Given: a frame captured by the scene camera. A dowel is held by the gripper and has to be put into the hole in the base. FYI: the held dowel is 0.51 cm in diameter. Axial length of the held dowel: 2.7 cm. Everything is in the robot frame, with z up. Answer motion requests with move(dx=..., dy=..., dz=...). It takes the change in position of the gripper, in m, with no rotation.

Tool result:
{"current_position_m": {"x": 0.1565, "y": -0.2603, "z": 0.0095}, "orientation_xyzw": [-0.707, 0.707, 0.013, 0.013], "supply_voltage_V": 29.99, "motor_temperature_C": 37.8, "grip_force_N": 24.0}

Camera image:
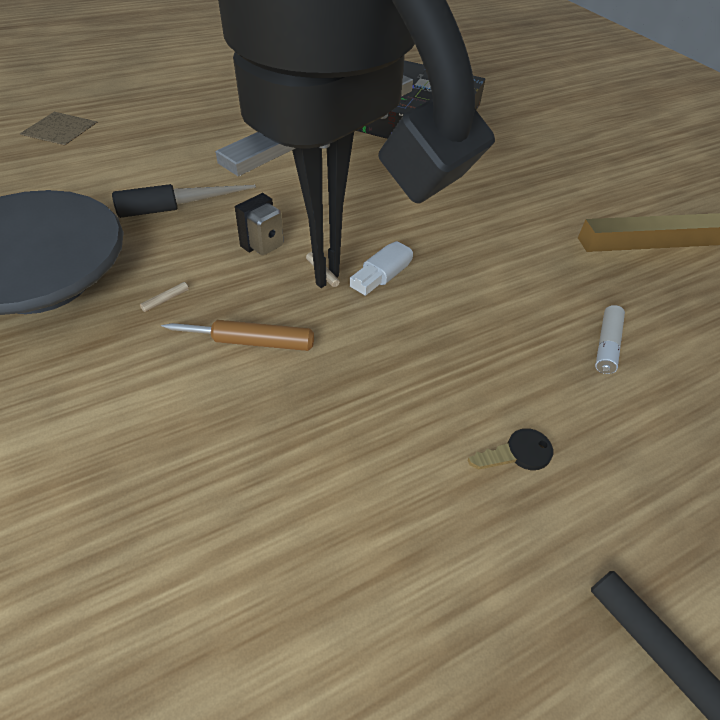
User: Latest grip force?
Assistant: 24.0 N
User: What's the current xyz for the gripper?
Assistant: {"x": 0.1565, "y": -0.2603, "z": 0.0095}
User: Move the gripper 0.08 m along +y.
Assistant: move(dx=0.0000, dy=0.0800, dz=0.0000)
